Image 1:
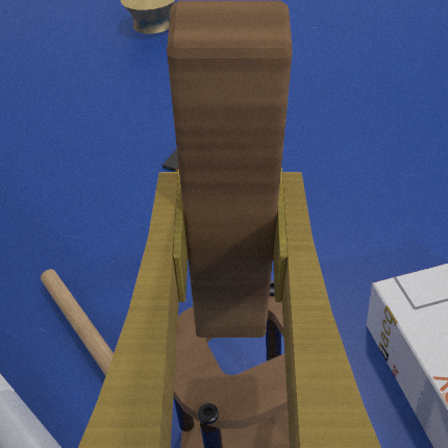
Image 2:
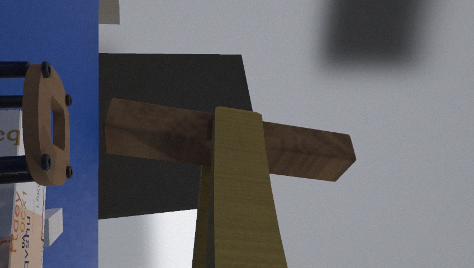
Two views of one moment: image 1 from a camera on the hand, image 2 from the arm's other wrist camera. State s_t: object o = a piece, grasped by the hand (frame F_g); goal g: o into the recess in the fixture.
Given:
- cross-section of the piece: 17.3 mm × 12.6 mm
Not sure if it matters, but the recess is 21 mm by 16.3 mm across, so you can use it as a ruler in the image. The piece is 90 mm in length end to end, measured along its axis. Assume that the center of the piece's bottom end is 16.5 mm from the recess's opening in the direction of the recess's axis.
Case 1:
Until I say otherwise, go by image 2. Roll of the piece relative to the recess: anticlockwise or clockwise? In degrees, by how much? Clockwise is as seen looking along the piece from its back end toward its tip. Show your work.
Across its tip, its midline runs from (103, 138) to (110, 114)
Matched to the recess, that would run from (104, 140) to (109, 111)
So it's rolled about 25° clockwise
Answer: Clockwise, 25°
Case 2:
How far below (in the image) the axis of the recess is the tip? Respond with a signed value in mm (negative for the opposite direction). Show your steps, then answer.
Tip at (106, 125), recess at (58, 124)
Gap along the axis ≈ 16.5 mm
Pushed straight in, it lands at (54, 127)
Its miss has a component of 3.1 px toward the bottom of the picture
Scale that way ≈ 2.93 px/mm
Offset = 3.1 / 2.93 = 1.1 mm
Answer: 1.1
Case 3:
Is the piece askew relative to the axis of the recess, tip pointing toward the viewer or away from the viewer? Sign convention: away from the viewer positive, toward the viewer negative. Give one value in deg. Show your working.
If it were straight, the piece would be seen about 85° from end-on
It's seen about 81° from end-on
Its back end leans 85 - 81 = 4° toward the viewer, so its tip points away from the viewer
Answer: 4
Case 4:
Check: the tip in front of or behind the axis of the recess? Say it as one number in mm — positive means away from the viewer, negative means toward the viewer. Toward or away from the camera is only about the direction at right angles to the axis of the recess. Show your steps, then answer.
Image 2: tip at (106, 125), recess at (58, 124)
Image 1: tip at (230, 316), recess at (248, 340)
Let g be the gap along the axis, d the offset away from image 2's camera, and s the offset downward in image 2
s ≈ 1.0 mm
In image 2 it looks 14.9 mm out along the axis: 0.98 g + 0.2 d = 14.9
In image 1 it looks -4.0 mm across the axis (right is positive): 0.81 d + 0.59 s = -4.0
Solving: g = 16.4 mm, d = -5.7 mm
Answer: -5.7
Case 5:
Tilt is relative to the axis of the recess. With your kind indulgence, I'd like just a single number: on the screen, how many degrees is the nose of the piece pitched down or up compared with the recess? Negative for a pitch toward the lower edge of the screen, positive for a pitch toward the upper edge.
+11°
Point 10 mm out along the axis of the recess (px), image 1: (247, 317)
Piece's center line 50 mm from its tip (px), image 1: (230, 195)
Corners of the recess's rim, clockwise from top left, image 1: (201, 333), (268, 306), (296, 348), (226, 379)
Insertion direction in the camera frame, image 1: [0.06, 0.75, 0.65]
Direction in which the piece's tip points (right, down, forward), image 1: [0.00, 0.61, 0.79]
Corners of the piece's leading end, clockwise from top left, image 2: (109, 99), (110, 127), (104, 150), (102, 124)
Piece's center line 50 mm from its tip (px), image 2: (246, 145)
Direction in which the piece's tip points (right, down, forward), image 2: [-0.97, -0.14, -0.18]
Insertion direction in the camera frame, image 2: [-0.96, 0.05, -0.26]
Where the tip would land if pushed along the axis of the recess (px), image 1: (234, 354)
